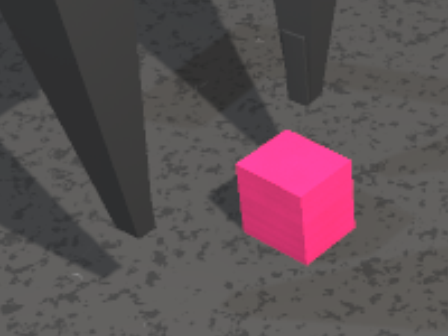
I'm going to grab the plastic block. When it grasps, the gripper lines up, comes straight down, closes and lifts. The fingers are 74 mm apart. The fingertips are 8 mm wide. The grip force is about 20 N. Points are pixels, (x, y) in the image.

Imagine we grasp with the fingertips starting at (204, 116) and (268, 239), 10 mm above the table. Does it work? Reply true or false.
false
